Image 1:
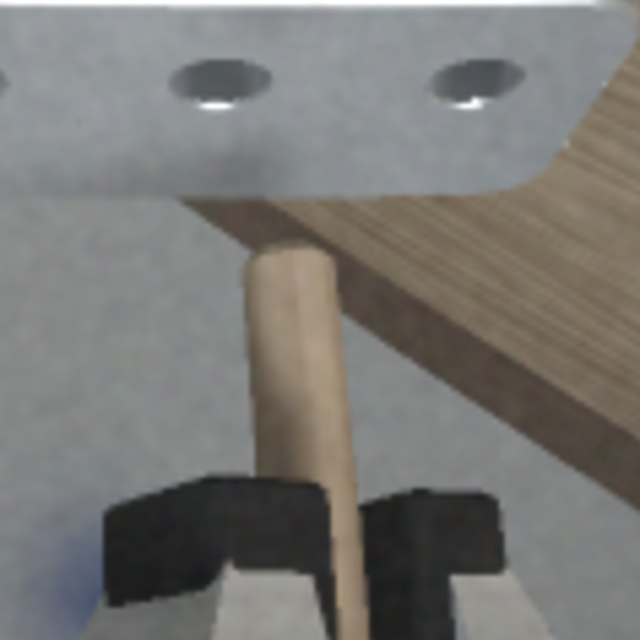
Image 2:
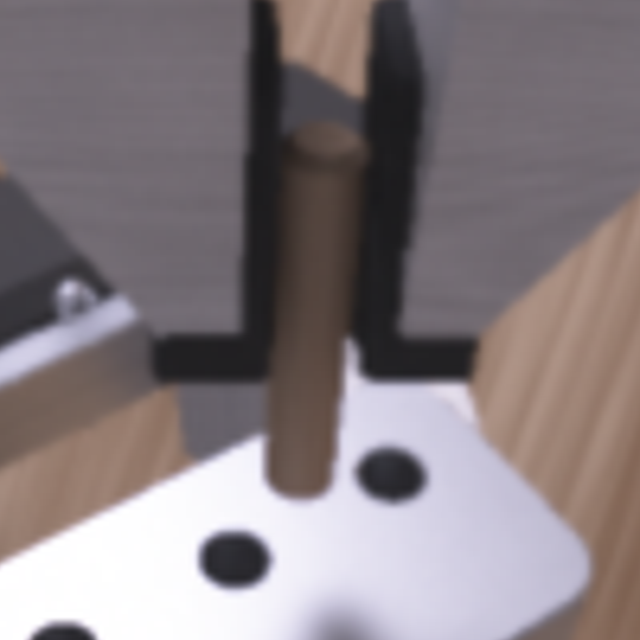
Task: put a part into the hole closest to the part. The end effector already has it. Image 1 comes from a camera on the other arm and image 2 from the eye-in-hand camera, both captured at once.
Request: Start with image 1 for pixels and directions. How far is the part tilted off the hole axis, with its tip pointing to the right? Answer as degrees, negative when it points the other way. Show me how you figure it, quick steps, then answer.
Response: Tip at [286, 253]
10 mm back along its center line: [300, 412]
If it were straight, that would be at [294, 414]
The difference has a component of 6.3 px to the right
At about 17.38 px/mm, that's 6.3 / 17.38 = 0.4 mm
Its rear end leans asin(0.4 / 10) = 2° that way, so its tip points to the left
So: -2
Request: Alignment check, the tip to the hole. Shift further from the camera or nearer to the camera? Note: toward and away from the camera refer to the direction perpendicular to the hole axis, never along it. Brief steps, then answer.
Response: Image 1: tip at [286, 253], hole at [220, 84]
Image 2: tip at [298, 482], hole at [234, 559]
Let g be the gap along the axis, d the offset away from image 1's camera, and s the offset to the right in image 1
s ≈ 3.6 mm
In image 1 it looks 10.4 mm out along the axis: 0.89 g + 0.46 d - 0.01 s = 10.4
In image 2 it looks 5.9 mm out along the axis: 0.58 g - 0.6 d + 0.54 s = 5.9
Solving: g = 10.1 mm, d = 3.2 mm
So: Nearer
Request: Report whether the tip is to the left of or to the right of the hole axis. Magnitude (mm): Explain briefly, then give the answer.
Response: Tip at [286, 253], hole at [220, 84]
Gap along the axis ≈ 10.1 mm
Pushed straight in, it lands at [278, 103]
Its miss has a component of 56.9 px to the right
Scale that way ≈ 15.91 px/mm
Offset = 56.9 / 15.91 = 3.6 mm
So: 3.6 mm right
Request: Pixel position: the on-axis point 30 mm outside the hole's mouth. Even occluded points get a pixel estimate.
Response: [234, 580]
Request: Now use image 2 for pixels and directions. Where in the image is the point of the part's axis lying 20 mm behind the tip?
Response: [313, 285]
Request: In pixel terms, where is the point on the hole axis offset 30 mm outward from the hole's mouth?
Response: [239, 294]
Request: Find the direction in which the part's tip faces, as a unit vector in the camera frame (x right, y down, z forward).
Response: [-0.01, 0.64, 0.77]
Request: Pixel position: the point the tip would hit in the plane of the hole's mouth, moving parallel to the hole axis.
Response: [292, 560]
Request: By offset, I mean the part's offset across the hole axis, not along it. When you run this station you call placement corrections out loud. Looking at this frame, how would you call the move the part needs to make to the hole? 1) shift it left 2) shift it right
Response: 1
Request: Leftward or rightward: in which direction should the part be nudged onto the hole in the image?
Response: Leftward
